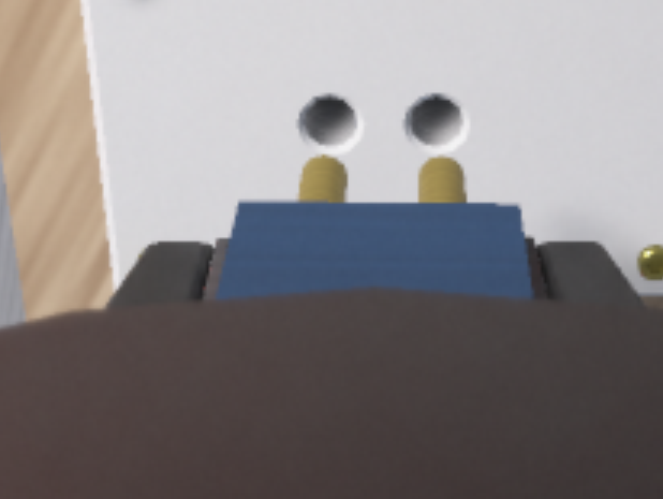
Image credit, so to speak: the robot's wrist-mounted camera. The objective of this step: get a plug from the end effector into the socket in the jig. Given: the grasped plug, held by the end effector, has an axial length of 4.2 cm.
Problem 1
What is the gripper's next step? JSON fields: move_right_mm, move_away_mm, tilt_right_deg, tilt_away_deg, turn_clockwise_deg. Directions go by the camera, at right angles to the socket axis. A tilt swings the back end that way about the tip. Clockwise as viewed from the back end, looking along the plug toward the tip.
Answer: {"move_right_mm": 0.0, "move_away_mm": 1.0, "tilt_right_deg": 1, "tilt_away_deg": -2, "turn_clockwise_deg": 0}
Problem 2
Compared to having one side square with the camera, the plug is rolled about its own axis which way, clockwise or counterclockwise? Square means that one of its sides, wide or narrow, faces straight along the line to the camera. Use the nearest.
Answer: Counterclockwise
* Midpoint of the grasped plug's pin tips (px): (382, 176)
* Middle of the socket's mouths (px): (383, 124)
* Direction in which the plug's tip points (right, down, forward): [0.02, -0.50, 0.87]
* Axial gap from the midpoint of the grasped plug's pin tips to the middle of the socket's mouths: 16.0 mm
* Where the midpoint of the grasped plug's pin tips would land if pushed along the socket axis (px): (383, 116)
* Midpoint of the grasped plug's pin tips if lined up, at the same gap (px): (382, 185)
